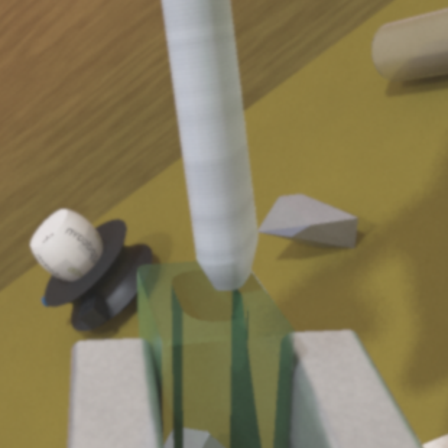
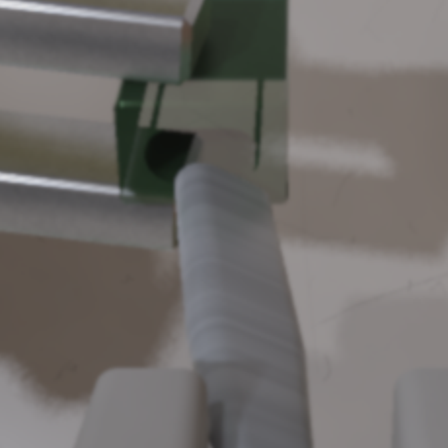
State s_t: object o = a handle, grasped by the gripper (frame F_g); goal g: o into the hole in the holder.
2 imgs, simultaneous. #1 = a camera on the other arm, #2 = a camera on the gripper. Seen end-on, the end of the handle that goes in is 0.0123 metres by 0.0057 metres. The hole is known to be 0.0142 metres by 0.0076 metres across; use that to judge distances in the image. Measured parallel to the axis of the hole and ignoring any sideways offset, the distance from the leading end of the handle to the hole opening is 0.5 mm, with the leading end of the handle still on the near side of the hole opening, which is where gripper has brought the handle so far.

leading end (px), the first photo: (232, 279)
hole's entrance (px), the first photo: (208, 294)
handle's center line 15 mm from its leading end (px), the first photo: (217, 158)
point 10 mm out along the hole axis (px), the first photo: (208, 213)
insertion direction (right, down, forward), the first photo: [0.03, 0.96, 0.29]
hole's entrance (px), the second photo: (201, 155)
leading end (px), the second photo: (221, 183)
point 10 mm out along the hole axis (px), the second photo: (196, 196)
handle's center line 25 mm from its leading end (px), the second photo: (235, 275)
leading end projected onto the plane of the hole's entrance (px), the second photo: (221, 181)
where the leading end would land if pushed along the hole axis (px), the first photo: (232, 283)
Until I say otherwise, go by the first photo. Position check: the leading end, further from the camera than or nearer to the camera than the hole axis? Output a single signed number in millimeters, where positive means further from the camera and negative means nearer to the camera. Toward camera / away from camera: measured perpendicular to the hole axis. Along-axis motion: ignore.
3.1
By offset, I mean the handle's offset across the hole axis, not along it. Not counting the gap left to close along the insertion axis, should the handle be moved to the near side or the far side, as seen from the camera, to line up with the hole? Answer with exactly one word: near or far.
near
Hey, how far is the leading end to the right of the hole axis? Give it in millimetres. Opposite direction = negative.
2.9
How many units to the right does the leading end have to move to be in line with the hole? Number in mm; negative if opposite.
-2.9
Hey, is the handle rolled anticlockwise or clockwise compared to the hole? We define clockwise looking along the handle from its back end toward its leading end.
clockwise
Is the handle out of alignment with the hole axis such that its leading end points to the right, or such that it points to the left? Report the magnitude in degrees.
right, 8°
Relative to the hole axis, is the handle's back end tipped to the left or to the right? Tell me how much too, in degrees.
left, 8°
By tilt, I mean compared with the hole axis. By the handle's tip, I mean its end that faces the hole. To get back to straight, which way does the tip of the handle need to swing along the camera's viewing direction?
Away from the camera
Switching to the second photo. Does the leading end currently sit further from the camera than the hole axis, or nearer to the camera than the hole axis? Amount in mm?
further, 3.2 mm
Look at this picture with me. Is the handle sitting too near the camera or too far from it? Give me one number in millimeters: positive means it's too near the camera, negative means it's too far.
-3.2 mm
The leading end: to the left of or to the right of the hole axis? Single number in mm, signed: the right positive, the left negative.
2.7
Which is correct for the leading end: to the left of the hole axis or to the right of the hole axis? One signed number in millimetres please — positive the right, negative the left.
2.7
